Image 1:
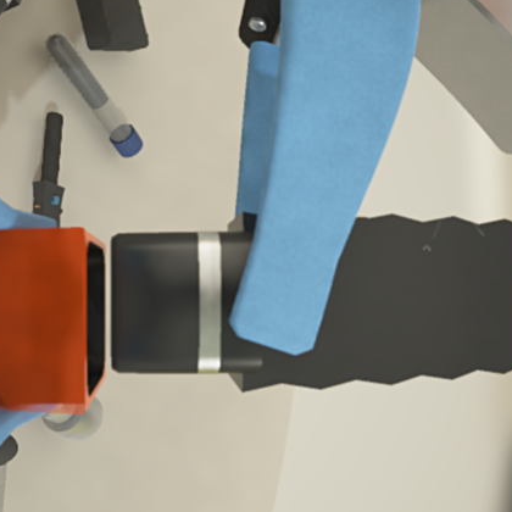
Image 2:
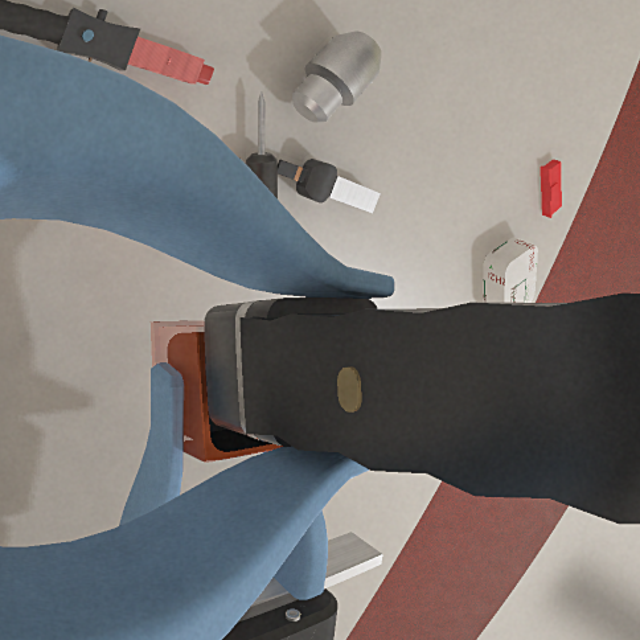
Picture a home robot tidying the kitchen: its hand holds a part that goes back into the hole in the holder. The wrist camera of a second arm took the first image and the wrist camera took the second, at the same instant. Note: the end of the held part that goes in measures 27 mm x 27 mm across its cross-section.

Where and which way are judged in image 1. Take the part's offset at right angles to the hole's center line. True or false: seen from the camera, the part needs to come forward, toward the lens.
True
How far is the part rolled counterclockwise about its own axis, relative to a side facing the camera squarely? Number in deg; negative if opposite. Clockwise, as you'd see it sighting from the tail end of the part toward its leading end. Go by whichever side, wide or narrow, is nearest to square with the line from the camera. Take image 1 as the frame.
2.1
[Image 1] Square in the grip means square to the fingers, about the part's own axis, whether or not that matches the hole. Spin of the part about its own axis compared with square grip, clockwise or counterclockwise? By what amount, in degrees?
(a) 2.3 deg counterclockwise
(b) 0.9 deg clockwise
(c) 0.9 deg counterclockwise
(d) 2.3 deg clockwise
a
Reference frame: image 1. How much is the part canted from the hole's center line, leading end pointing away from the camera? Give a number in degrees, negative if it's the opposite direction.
0.0
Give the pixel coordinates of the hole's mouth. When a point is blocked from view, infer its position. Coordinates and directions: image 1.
(97,315)
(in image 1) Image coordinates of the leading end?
(116,301)
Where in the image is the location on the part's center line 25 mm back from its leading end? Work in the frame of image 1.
(235,300)
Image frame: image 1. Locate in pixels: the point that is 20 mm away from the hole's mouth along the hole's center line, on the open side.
(198,315)
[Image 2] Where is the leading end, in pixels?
(255,363)
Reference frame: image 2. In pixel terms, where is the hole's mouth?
(259,388)
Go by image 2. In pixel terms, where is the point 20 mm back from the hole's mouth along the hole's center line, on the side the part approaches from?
(308,396)
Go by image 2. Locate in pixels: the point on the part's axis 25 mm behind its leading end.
(320,368)
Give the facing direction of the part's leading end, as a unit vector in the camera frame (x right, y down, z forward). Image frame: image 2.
[-0.70, 0.03, 0.71]
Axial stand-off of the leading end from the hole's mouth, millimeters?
3.3 mm
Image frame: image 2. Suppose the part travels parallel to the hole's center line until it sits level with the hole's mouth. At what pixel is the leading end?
(249,362)
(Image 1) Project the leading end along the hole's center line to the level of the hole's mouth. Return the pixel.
(101,301)
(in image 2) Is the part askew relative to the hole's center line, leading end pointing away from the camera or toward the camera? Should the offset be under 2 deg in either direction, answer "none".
none
